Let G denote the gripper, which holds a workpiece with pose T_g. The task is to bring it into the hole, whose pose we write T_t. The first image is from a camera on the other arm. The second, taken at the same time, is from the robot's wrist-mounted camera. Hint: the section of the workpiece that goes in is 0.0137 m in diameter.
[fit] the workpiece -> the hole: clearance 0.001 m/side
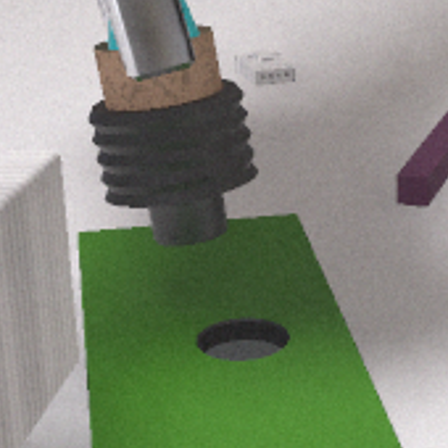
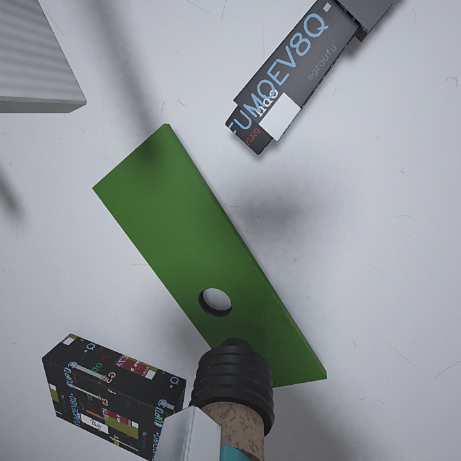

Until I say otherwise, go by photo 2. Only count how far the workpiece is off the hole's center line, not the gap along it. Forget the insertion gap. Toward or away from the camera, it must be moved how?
Toward the camera
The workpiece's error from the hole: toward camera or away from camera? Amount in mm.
Away from camera, 4.7 mm.
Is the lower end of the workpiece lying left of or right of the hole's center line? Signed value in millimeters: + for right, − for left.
+16.0
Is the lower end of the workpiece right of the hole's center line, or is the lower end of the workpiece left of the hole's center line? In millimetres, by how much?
right, 16.0 mm
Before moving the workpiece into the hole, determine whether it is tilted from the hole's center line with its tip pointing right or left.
left
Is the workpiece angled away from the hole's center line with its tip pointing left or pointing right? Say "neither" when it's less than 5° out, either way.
left
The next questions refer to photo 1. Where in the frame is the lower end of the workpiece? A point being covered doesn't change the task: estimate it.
(192, 234)
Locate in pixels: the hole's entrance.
(242, 338)
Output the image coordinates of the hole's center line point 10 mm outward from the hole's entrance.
(240, 288)
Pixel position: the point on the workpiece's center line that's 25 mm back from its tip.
(165, 101)
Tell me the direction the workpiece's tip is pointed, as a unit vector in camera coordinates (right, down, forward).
[0.13, 0.94, 0.32]
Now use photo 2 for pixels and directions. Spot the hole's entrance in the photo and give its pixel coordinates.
(215, 302)
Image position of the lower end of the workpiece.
(236, 349)
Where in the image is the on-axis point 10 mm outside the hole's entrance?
(207, 317)
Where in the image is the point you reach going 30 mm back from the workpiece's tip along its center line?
(228, 436)
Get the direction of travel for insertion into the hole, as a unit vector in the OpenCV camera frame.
[0.26, -0.37, 0.89]
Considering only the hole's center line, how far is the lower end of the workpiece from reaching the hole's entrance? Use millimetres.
14.5 mm
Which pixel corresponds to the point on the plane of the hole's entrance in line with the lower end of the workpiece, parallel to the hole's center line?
(243, 323)
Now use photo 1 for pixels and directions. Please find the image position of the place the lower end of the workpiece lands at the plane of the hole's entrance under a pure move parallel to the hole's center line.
(196, 305)
